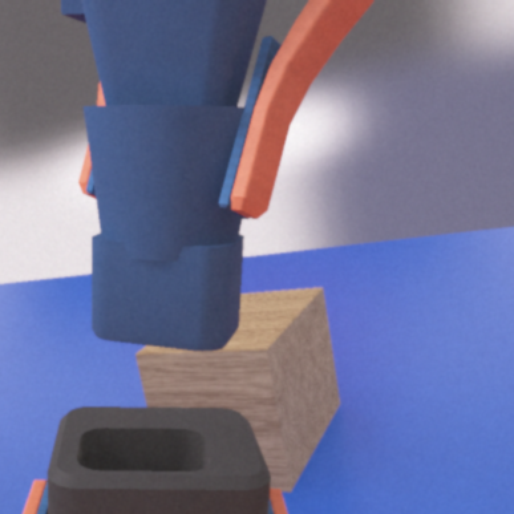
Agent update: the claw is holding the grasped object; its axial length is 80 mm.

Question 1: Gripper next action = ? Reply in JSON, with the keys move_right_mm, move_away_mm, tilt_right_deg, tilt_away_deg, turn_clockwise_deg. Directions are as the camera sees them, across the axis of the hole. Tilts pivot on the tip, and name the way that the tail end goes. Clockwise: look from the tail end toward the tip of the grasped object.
{"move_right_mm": -4.5, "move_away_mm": 4.2, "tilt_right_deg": 0, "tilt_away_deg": 0, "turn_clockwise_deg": -19}

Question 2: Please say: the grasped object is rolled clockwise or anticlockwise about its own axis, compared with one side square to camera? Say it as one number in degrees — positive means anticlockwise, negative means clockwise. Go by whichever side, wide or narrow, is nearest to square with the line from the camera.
-16

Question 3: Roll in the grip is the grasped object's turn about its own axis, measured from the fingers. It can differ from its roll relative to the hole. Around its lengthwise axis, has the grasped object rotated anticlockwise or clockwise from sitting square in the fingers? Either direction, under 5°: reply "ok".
Anticlockwise
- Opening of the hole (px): (143, 448)
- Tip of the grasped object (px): (166, 332)
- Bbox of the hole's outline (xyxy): [74, 427, 212, 471]
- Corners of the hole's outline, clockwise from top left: (81, 427), (202, 428), (212, 471), (74, 470)
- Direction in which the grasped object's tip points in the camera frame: [-0.01, 0.96, 0.27]
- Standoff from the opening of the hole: 29 mm
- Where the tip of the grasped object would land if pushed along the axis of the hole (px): (162, 457)
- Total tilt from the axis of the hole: 0°
